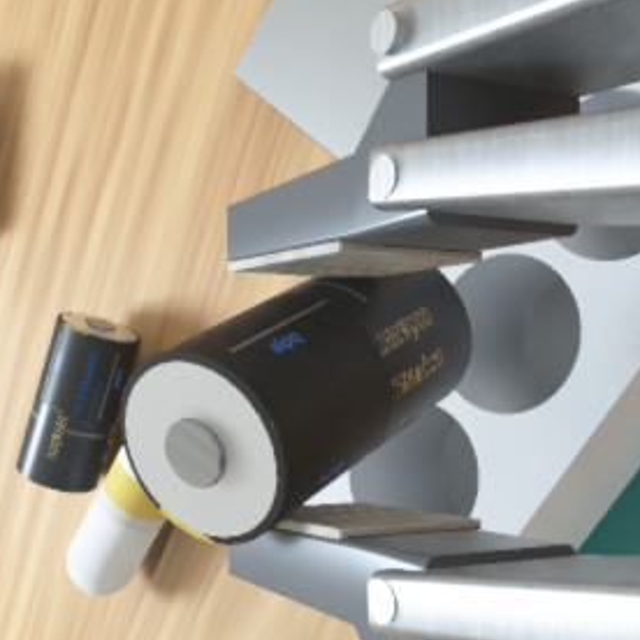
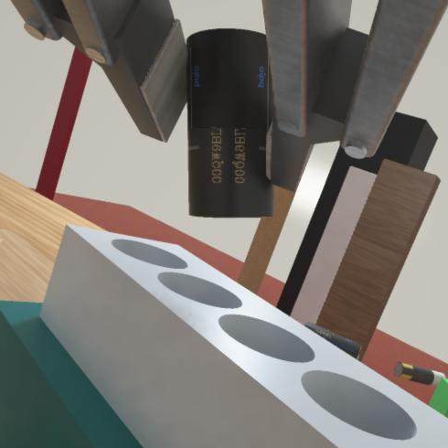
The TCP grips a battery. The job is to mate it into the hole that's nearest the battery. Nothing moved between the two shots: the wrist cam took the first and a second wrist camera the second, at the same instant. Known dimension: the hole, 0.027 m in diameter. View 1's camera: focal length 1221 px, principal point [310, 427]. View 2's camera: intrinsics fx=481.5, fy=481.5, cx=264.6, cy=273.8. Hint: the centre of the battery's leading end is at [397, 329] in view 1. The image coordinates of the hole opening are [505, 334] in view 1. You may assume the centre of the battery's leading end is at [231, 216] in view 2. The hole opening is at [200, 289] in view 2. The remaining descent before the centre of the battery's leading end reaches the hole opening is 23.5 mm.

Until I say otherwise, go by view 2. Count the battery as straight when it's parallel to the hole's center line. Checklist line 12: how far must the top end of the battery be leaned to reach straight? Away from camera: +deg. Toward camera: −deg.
-3°
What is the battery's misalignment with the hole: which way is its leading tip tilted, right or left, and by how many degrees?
Right, 20 degrees
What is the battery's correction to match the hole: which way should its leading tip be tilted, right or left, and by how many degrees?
Left, 20 degrees
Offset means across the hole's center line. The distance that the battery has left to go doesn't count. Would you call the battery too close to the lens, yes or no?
No
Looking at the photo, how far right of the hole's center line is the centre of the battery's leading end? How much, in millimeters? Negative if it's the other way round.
1.3
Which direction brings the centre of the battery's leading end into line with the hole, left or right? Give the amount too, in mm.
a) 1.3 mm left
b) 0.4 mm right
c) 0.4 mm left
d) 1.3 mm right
a
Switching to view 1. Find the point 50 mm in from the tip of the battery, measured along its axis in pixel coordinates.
[198, 451]
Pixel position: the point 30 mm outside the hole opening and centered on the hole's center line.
[410, 326]
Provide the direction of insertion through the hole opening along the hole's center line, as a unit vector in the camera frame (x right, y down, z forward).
[0.60, -0.02, 0.80]
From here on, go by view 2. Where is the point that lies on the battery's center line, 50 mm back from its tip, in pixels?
[231, 42]
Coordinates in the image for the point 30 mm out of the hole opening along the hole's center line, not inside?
[234, 195]
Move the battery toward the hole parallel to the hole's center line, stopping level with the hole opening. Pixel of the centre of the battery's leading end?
[206, 285]
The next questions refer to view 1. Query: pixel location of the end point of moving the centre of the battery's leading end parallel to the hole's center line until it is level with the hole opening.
[471, 334]
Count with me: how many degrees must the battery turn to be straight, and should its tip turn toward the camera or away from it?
3 degrees, toward the camera.
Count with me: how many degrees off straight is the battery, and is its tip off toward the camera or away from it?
3 degrees, away from the camera.
